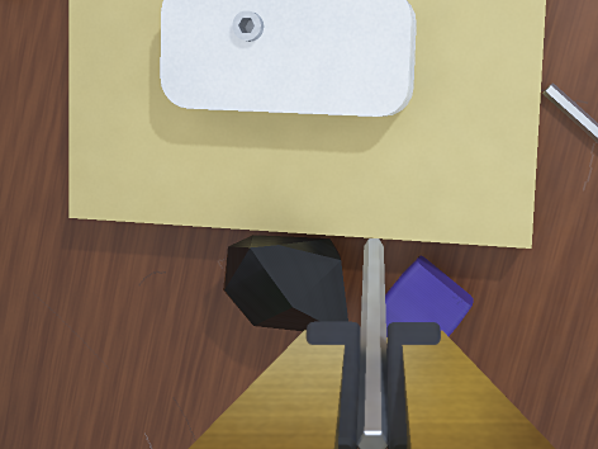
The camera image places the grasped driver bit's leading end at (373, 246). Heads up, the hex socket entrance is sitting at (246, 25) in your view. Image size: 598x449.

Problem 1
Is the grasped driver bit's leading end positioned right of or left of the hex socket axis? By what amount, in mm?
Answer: 33.2 mm right
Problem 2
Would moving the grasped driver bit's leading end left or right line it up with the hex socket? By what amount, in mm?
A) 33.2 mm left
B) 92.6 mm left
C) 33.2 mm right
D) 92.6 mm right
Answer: A
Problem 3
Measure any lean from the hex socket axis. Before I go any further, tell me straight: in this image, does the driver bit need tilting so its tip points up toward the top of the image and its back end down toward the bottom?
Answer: No
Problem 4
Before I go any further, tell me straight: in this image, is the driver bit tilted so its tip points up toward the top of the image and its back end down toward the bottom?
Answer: Yes
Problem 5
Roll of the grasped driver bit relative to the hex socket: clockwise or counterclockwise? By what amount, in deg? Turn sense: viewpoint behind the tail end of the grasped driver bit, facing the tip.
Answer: 1° counterclockwise
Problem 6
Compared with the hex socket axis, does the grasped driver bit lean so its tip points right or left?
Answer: left
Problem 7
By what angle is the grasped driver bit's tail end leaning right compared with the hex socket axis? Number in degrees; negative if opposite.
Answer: 10
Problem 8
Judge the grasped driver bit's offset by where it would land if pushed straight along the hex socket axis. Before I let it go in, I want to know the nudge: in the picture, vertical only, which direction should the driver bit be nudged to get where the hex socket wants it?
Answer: Up
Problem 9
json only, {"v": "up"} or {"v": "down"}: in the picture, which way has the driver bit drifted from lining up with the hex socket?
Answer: {"v": "down"}
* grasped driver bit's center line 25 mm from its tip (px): (373, 305)
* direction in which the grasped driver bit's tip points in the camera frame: [-0.03, -0.26, 0.97]
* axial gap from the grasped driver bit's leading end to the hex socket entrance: 26.7 mm
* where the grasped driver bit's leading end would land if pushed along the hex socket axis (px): (394, 223)
